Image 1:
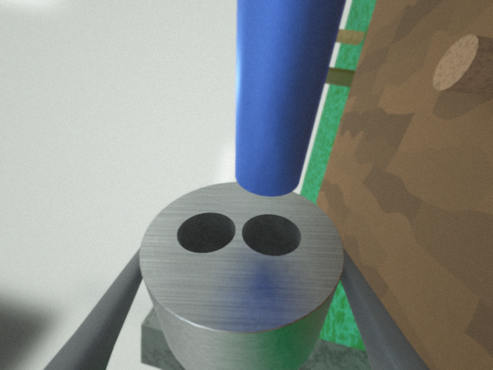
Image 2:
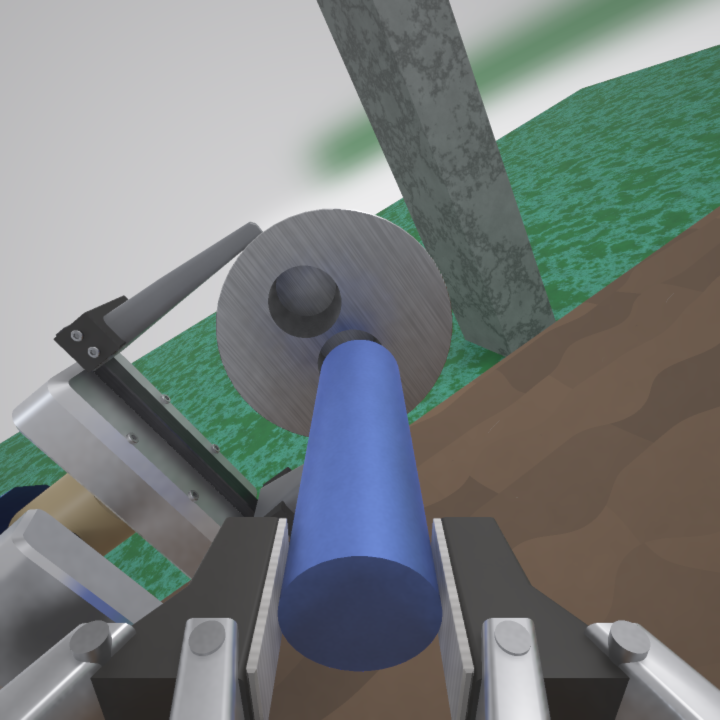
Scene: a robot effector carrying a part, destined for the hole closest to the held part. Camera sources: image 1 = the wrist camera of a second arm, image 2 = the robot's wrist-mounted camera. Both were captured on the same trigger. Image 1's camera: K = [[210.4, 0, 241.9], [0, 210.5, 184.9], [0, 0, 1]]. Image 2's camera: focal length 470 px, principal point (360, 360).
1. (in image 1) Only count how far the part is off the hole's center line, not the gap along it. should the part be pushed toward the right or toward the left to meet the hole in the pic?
toward the right
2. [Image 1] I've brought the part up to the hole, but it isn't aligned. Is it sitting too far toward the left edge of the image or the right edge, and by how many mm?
The left edge, 4 mm
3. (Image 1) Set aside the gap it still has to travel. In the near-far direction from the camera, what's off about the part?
It's too far from the camera.
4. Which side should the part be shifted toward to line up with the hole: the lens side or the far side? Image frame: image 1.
the lens side
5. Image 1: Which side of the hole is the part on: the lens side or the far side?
the far side
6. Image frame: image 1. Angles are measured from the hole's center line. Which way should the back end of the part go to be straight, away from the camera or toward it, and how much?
Away from the camera, 8.4 degrees.
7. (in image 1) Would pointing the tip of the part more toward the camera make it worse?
No
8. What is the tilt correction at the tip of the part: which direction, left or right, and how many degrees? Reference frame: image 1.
Right, 3.1°
